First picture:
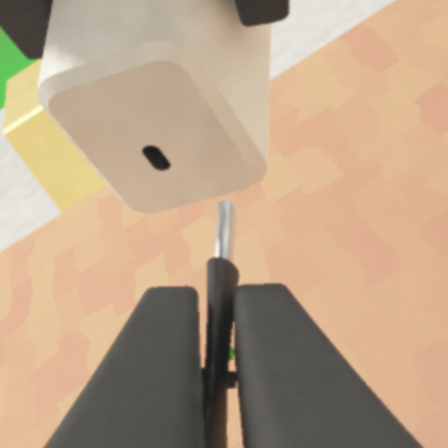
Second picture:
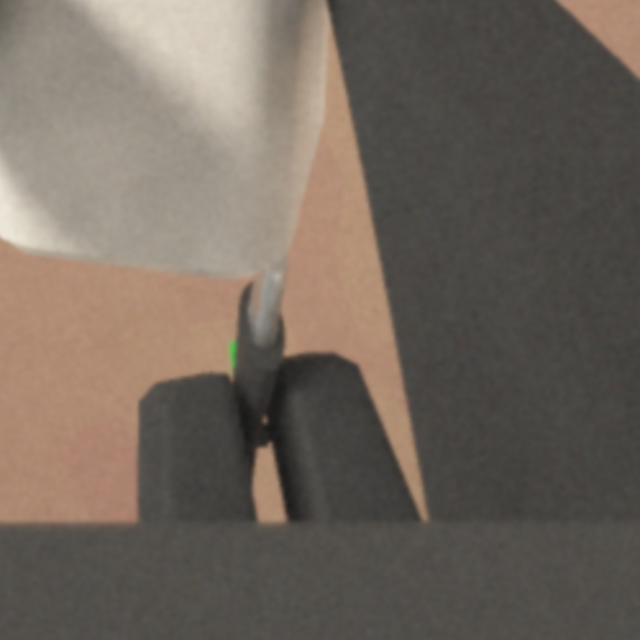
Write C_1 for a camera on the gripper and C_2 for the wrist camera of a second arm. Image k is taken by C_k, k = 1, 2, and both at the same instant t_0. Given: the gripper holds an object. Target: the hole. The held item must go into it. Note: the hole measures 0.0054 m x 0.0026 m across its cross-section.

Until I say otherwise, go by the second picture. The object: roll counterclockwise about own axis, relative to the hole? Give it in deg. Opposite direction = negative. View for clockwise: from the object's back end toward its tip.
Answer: -16
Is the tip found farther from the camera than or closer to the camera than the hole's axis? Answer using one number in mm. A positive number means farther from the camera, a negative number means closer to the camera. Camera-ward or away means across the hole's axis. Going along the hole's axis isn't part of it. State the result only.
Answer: 2
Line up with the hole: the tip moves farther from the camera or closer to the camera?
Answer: Closer
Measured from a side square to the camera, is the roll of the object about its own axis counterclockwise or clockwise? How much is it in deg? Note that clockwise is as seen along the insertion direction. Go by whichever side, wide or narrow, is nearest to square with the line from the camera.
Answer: Clockwise, 15°
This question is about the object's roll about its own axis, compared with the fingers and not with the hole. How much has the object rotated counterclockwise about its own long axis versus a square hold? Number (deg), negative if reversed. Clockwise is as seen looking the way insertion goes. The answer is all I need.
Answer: 10
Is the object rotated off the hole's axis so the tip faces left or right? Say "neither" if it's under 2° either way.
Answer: Right
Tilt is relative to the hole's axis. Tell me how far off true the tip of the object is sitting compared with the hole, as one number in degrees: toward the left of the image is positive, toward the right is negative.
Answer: -5°
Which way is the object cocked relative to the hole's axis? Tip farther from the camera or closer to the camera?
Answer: Closer
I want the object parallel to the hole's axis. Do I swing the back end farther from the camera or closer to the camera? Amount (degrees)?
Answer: Closer, 14°
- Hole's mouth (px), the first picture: (156, 158)
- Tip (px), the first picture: (227, 207)
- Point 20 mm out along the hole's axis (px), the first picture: (144, 280)
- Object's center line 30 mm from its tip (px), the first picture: (212, 436)
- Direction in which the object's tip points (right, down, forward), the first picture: [0.07, -0.95, 0.30]
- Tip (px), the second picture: (274, 252)
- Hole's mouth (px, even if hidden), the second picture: (156, 161)
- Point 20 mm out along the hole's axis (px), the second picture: (153, 373)
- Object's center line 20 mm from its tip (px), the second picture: (245, 413)
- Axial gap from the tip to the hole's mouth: 9 mm
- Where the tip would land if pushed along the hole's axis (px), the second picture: (278, 156)
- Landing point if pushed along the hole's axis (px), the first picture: (230, 154)
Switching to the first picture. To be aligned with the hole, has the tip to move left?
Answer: Yes
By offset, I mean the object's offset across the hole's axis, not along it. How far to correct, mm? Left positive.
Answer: 10 mm
